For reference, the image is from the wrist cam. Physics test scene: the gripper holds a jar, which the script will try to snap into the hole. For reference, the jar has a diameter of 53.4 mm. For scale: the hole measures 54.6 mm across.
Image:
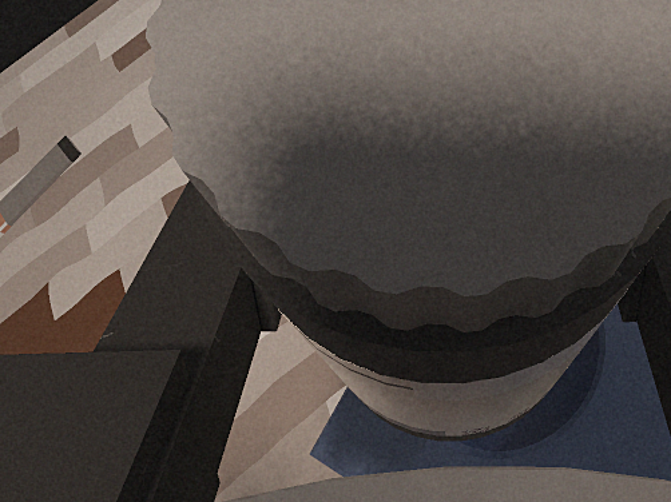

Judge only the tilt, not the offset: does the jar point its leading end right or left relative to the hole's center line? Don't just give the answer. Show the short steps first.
Leading end at (455, 318)
50 mm back along its center line: (454, 246)
If it were straight, that would be at (352, 247)
The difference has a component of 94.8 px right
At about 5.58 px/mm, that's 94.8 / 5.58 = 17.0 mm
Its back end leans asin(17.0 / 50) = 20° that way, so its leading end points left
=> Left

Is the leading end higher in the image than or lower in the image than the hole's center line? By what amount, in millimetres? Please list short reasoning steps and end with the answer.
Leading end at (455, 318), hole at (499, 344)
Gap along the axis ≈ 36.5 mm
Pushed straight in, it lands at (501, 349)
Its miss has a component of 5.4 px toward the bottom of the picture
Scale that way ≈ 3.68 px/mm
Offset = 5.4 / 3.68 = 1.5 mm
=> 1.5 mm lower

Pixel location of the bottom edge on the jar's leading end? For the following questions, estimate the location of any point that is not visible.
(449, 432)

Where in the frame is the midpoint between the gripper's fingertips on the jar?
(454, 208)

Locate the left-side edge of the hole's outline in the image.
(407, 349)

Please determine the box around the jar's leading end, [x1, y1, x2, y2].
[345, 217, 562, 432]

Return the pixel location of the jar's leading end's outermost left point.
(345, 315)

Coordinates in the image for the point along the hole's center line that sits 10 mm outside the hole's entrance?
(488, 336)

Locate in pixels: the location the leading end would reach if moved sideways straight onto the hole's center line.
(453, 311)
